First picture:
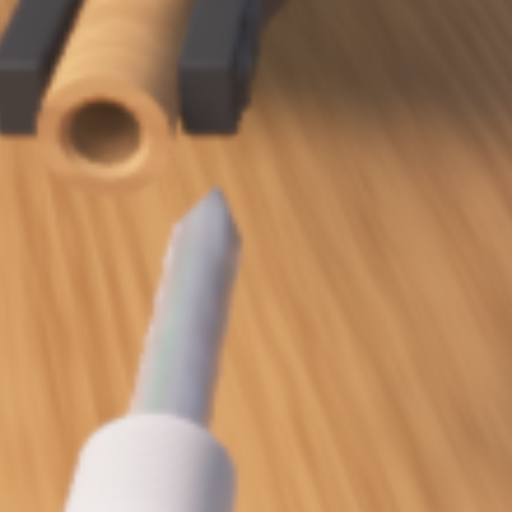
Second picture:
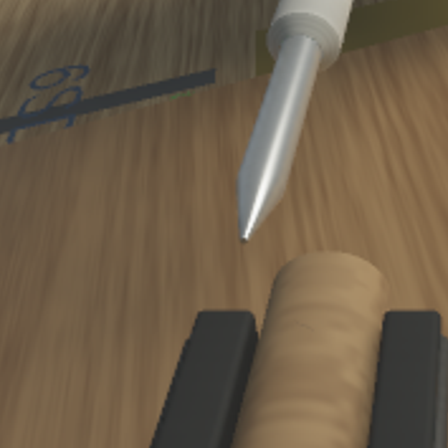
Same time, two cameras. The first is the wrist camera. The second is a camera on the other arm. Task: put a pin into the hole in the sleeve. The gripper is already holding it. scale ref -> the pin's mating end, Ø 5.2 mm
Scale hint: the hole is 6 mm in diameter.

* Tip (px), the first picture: (217, 191)
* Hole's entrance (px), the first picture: (104, 137)
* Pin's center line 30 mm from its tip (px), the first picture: (169, 423)
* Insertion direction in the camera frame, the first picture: [0.02, -0.52, 0.85]
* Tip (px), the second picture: (243, 241)
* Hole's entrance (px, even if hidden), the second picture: (332, 294)
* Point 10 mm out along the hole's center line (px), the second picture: (346, 217)
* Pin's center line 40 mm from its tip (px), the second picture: (309, 25)
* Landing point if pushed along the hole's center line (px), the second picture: (225, 300)
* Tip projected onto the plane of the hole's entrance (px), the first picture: (226, 145)
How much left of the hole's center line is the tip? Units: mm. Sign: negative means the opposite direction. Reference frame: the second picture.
9.2
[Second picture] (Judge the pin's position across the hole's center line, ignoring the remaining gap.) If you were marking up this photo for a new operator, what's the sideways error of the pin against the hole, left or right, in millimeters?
Left, 9.2 mm
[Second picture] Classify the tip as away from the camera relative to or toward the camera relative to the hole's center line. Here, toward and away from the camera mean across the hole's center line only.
Away
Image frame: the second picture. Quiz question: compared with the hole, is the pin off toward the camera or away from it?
Away from it
